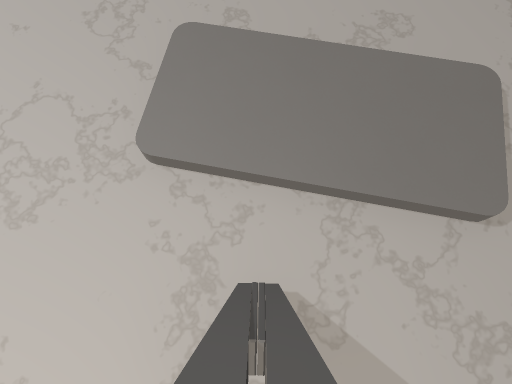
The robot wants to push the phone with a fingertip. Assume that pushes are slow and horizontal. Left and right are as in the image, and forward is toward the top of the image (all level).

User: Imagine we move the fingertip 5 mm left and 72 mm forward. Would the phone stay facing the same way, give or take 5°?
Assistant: No.

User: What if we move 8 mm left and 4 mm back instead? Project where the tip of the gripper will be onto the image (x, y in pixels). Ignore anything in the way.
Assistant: (233, 309)
